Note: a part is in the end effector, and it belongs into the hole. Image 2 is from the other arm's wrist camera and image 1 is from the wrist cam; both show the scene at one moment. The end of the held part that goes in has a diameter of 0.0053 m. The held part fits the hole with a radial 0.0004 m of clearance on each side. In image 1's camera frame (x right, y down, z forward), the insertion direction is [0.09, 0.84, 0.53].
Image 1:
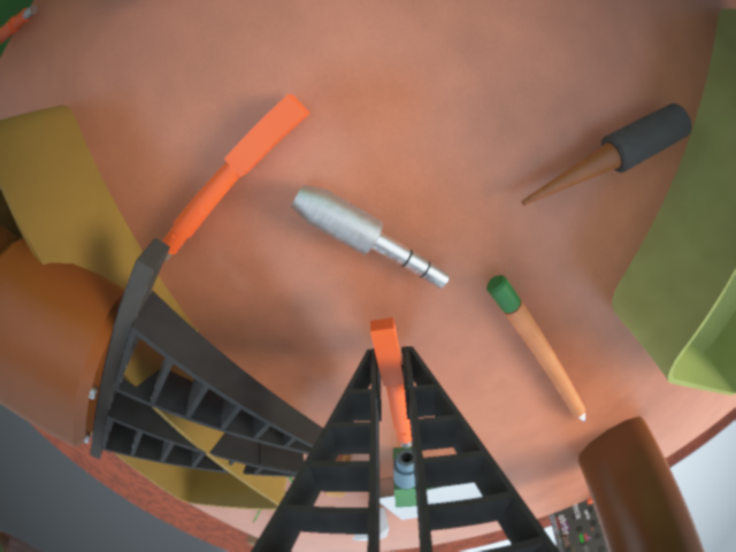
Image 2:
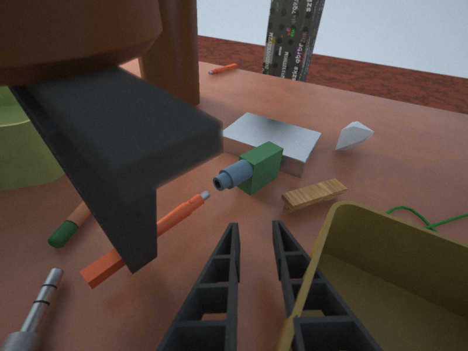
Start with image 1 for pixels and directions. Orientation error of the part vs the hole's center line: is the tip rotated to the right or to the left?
Right
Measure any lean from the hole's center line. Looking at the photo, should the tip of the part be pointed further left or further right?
It should be pointed further left.
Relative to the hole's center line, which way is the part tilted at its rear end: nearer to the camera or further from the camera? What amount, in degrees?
1° further
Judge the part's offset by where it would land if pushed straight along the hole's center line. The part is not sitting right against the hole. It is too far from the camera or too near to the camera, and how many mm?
Too far from the camera, by 4 mm.
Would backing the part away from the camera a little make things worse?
Yes
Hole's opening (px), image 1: (406, 457)
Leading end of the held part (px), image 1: (406, 443)
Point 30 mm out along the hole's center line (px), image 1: (407, 427)
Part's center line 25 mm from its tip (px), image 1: (400, 415)
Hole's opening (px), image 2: (217, 184)
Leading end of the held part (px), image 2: (207, 194)
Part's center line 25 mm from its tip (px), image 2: (177, 215)
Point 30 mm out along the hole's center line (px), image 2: (179, 205)
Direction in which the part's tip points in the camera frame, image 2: [0.64, -0.46, 0.61]
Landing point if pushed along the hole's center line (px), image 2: (217, 188)
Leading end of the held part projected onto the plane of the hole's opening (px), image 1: (406, 451)
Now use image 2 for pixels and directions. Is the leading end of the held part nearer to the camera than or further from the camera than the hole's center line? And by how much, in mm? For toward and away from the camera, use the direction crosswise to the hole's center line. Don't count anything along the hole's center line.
3 mm further
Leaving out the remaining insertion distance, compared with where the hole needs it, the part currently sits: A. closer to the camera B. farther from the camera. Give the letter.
B
